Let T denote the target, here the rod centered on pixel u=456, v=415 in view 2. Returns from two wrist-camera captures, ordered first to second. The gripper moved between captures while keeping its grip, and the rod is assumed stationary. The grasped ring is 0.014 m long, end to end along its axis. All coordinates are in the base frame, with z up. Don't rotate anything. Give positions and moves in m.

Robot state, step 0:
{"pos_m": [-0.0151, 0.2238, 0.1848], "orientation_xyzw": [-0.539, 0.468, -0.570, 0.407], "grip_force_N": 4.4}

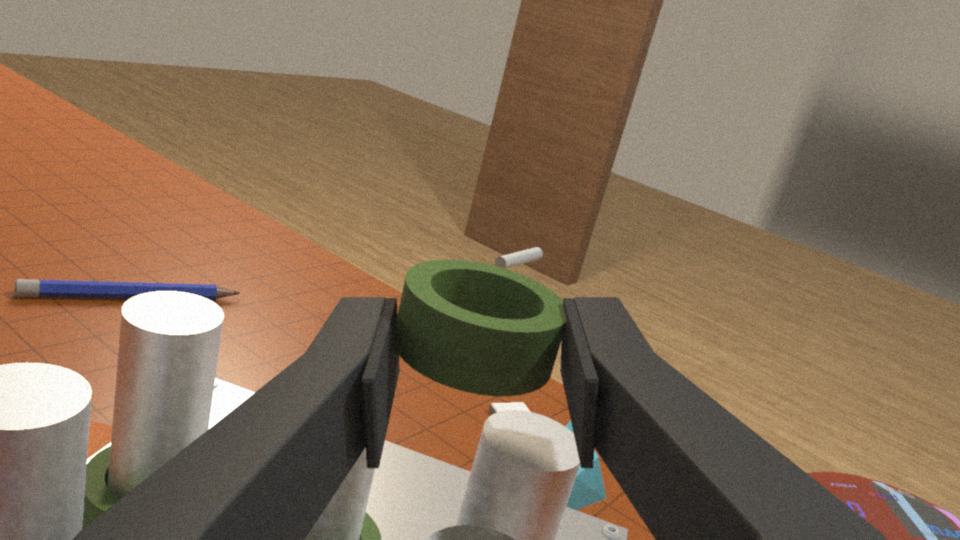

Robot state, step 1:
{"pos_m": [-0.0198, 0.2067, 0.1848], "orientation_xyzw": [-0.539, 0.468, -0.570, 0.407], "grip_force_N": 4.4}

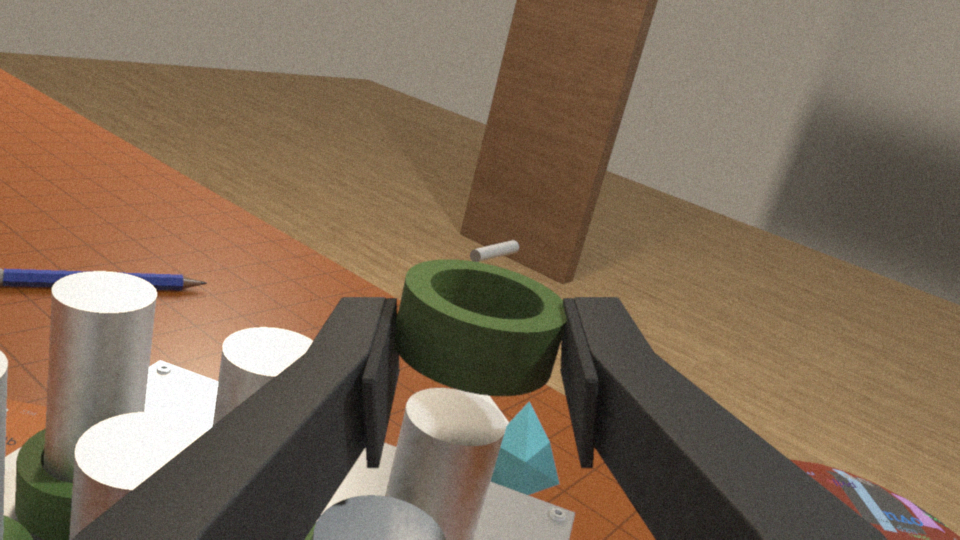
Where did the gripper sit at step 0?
[-0.0151, 0.2238, 0.1848]
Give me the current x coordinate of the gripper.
-0.0198
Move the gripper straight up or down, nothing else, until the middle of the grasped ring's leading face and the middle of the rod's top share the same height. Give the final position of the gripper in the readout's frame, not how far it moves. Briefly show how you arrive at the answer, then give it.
Now at [-0.0198, 0.2067, 0.1848]
Move by [0.0000, 0.0000, -0.0159]
x: -0.0198 + 0.0000 = -0.0198
y: 0.2067 + 0.0000 = 0.2067
z: 0.1848 - 0.0159 = 0.1689
=> [-0.0198, 0.2067, 0.1689]
